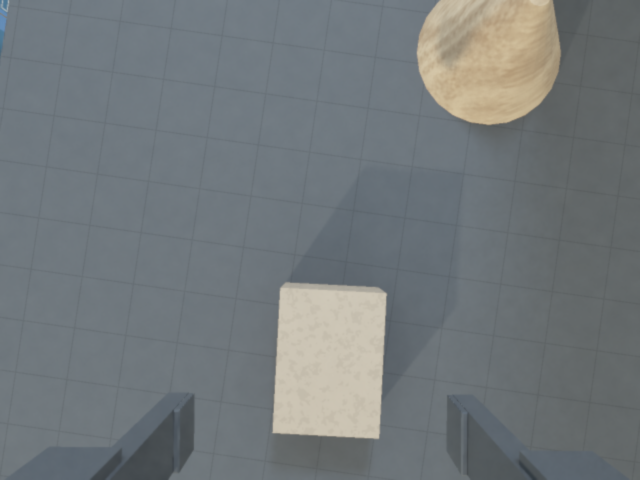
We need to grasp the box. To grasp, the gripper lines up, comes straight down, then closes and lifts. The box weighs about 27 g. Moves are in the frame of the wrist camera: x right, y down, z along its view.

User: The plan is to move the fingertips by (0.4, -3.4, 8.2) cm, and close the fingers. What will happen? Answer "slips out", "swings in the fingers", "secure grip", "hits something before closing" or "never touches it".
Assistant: secure grip

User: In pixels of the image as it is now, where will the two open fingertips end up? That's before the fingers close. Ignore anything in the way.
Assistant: (244, 294) and (412, 295)

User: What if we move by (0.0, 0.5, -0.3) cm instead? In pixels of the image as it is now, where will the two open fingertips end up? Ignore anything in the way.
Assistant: (192, 439) and (448, 441)

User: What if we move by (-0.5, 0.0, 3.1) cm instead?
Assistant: (201, 392) and (413, 394)

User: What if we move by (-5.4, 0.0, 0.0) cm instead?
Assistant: (37, 420) and (288, 422)

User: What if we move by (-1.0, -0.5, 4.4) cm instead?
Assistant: (198, 372) and (397, 373)
